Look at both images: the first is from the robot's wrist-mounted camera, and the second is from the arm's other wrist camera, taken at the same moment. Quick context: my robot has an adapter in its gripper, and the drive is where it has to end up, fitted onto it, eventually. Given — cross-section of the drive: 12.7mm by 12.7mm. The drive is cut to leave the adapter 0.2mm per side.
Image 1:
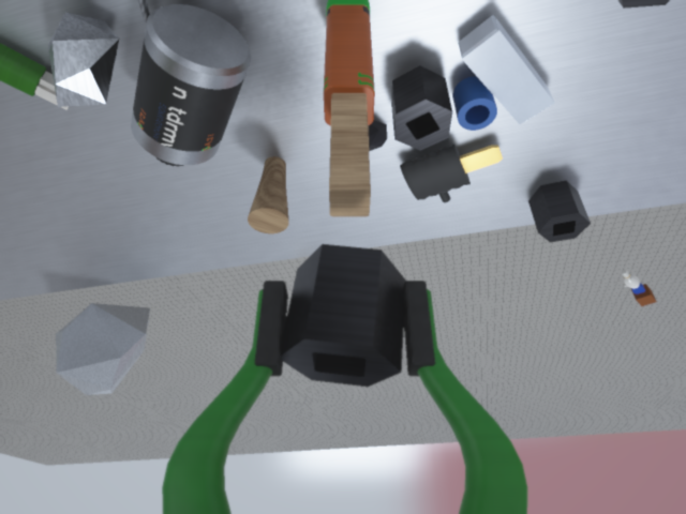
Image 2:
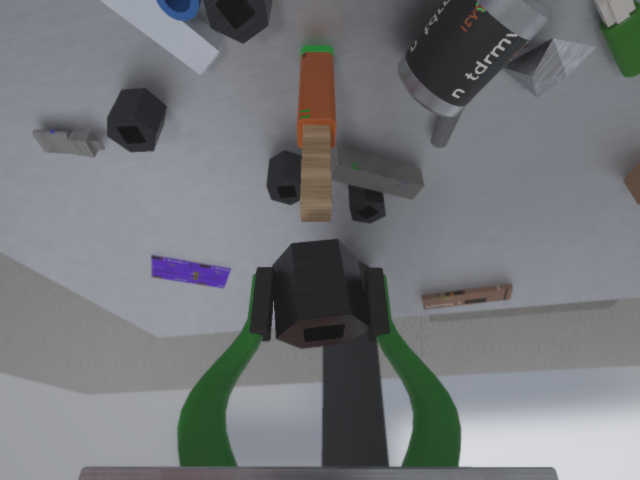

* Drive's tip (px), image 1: (349, 203)
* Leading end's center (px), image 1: (351, 273)
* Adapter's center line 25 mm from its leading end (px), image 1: (340, 356)
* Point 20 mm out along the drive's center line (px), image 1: (350, 256)
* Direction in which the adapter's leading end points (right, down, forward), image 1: [0.12, -0.80, 0.58]
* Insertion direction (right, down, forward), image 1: [0.00, -0.81, 0.59]
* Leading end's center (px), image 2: (314, 260)
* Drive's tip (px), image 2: (315, 212)
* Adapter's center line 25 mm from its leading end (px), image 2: (323, 326)
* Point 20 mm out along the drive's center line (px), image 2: (315, 254)
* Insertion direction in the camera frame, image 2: [0.00, -0.83, 0.56]
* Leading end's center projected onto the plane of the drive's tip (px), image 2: (315, 208)
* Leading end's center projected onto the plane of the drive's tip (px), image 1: (350, 208)
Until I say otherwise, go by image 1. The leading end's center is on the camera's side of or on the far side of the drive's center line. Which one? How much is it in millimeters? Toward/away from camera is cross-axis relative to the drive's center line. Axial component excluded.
Far side, 2.5 mm
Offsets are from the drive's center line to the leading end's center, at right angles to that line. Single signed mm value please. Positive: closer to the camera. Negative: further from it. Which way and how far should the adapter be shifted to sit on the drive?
2.5
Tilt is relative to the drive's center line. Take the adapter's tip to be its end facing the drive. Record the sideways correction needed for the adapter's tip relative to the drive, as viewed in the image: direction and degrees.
Left, 7°
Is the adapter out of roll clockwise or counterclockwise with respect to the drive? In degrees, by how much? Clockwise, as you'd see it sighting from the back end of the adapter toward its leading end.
0°
